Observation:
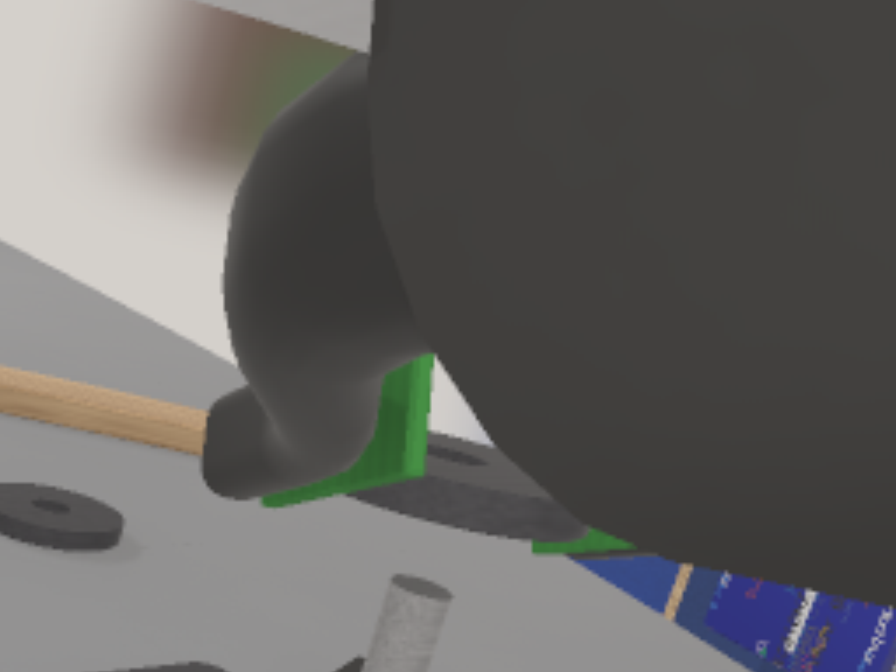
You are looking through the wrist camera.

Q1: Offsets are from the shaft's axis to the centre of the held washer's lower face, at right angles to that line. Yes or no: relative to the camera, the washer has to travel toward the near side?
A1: Yes
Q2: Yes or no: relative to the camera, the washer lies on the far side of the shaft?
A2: Yes
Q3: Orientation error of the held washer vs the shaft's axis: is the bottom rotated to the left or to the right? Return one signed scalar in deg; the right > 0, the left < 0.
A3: 3
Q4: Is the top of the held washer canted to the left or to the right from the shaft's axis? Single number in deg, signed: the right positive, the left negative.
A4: -3
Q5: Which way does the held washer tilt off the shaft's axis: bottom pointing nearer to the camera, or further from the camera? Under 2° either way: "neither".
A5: neither
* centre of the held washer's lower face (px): [440, 494]
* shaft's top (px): [421, 587]
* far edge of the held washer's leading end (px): [447, 471]
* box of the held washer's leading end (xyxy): [291, 452, 586, 543]
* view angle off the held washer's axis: 80°
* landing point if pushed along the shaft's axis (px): [422, 552]
